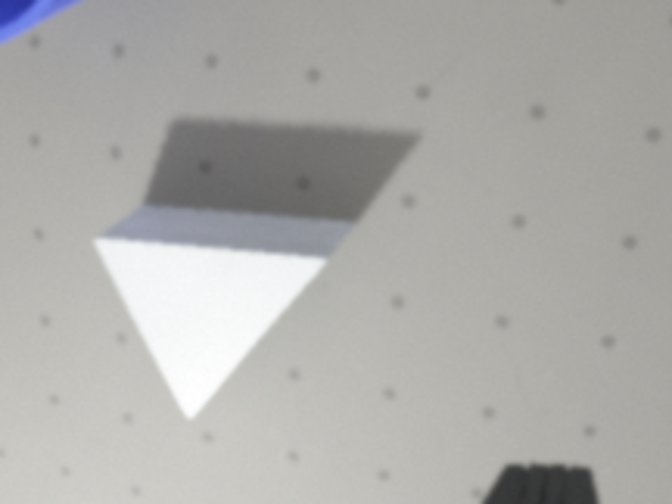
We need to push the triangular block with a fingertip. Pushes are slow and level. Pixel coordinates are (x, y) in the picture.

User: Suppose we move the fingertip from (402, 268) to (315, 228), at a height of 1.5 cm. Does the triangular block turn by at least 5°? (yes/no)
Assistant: yes
